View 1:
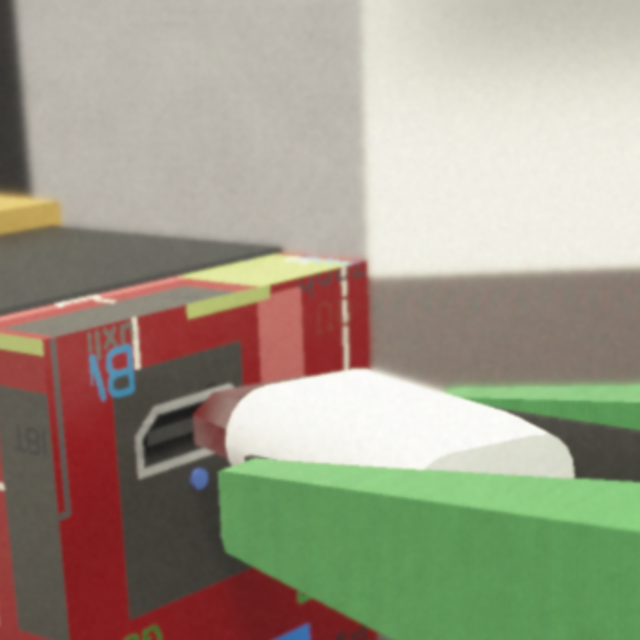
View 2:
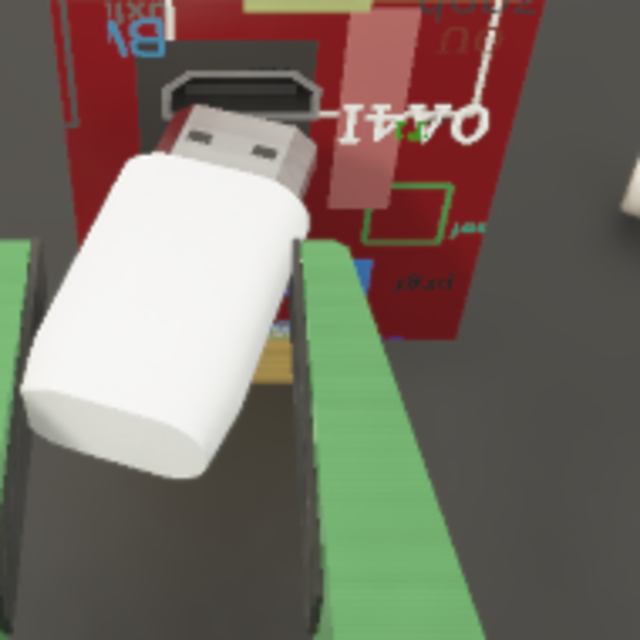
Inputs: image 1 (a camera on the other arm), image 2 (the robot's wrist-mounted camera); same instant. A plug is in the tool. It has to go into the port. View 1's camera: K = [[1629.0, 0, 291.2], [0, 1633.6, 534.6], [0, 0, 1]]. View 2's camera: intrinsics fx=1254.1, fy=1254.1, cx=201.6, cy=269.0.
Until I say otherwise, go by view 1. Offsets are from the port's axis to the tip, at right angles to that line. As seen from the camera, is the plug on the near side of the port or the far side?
near
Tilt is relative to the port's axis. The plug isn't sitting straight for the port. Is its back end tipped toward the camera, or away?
Toward
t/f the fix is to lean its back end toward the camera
false
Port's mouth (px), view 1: (194, 427)
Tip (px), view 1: (258, 406)
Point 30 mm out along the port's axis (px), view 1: (450, 476)
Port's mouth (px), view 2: (241, 95)
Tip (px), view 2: (245, 131)
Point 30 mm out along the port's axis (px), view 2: (248, 337)
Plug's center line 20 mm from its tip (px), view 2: (175, 288)
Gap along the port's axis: 8.3 mm
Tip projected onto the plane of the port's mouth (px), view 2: (243, 71)
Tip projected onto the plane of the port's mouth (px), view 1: (193, 395)
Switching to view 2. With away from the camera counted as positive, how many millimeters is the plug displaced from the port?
-3.1 mm
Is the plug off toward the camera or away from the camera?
toward the camera
